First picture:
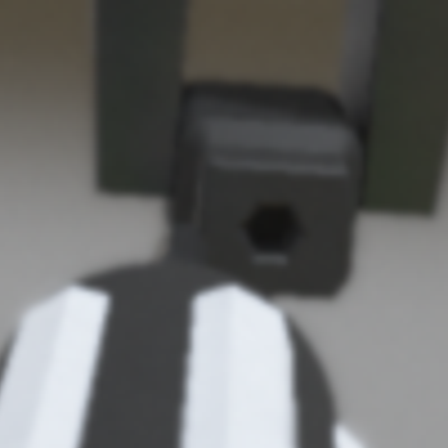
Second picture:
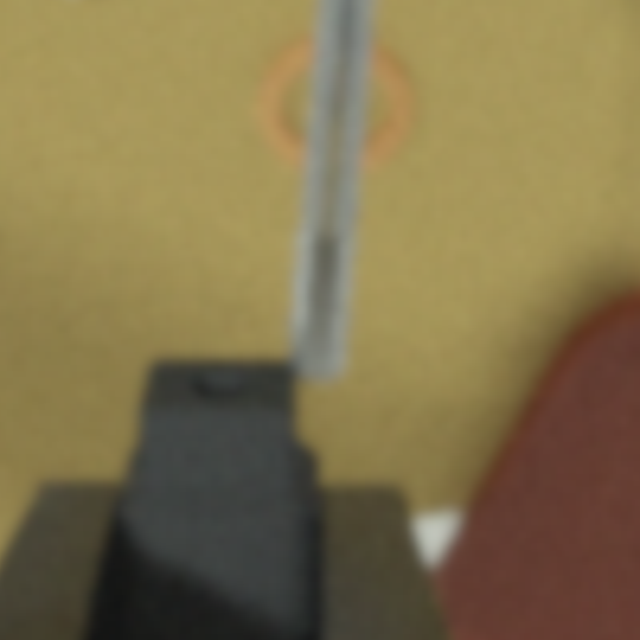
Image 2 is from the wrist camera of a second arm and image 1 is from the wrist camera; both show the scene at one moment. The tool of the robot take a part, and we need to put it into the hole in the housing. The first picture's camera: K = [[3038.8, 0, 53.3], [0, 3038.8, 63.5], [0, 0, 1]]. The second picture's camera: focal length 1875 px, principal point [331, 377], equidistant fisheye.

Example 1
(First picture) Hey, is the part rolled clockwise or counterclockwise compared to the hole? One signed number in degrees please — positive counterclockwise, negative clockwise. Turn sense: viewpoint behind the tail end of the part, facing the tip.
-2
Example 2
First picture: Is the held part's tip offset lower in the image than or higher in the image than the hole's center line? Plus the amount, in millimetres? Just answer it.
Lower, 0.9 mm
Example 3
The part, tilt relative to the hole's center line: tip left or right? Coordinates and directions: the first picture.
Right
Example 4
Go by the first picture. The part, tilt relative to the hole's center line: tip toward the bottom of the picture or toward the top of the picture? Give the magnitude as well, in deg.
Down, 2°
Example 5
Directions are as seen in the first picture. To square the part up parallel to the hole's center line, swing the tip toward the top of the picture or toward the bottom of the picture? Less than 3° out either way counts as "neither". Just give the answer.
neither
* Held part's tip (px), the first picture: [181, 245]
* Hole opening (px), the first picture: [272, 232]
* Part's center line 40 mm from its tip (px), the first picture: [163, 399]
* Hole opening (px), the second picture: [220, 382]
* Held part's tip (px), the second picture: [315, 373]
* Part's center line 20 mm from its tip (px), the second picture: [340, 73]
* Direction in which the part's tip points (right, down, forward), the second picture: [-0.08, 0.92, 0.39]
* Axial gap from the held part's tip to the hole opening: 0.2 mm
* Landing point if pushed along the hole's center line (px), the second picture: [315, 376]
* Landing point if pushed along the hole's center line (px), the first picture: [181, 244]
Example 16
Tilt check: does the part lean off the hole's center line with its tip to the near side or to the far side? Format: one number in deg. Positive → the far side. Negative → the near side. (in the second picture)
+1
